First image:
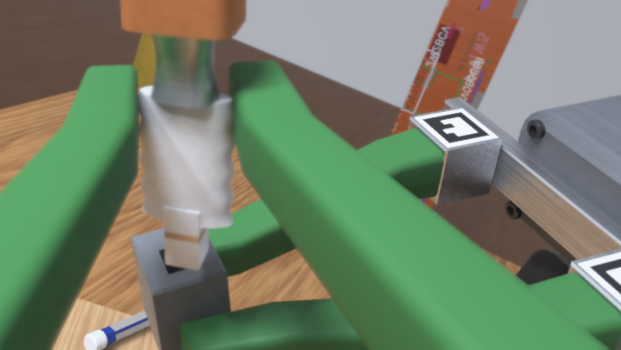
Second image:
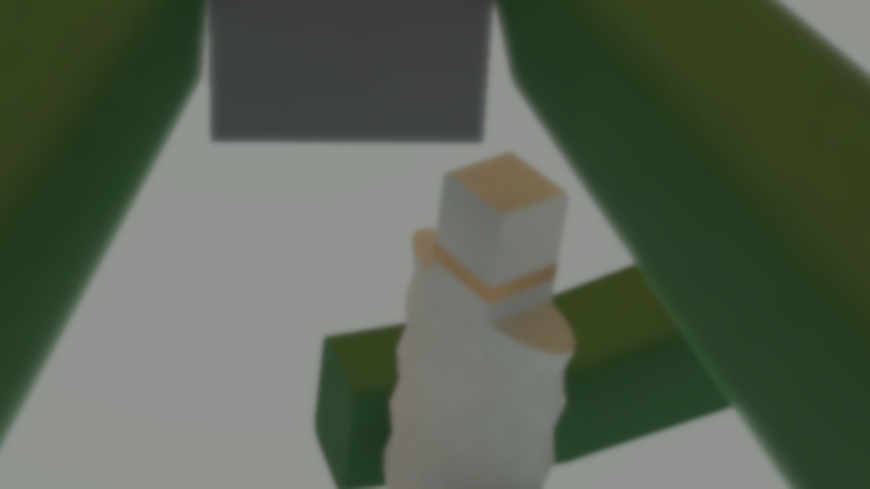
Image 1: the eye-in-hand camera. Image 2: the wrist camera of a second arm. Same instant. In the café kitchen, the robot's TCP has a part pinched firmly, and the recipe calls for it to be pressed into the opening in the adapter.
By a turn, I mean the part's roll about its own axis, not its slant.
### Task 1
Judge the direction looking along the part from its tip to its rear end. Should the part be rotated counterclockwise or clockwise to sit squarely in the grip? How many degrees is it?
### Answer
20 degrees clockwise

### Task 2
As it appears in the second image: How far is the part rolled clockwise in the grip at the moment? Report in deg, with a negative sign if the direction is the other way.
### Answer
-20
